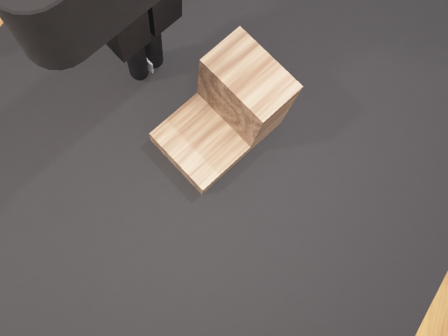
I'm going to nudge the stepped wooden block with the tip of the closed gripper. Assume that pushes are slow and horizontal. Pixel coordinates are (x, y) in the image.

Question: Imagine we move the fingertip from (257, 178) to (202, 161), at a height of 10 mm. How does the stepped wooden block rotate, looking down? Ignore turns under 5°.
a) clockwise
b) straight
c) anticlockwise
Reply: a
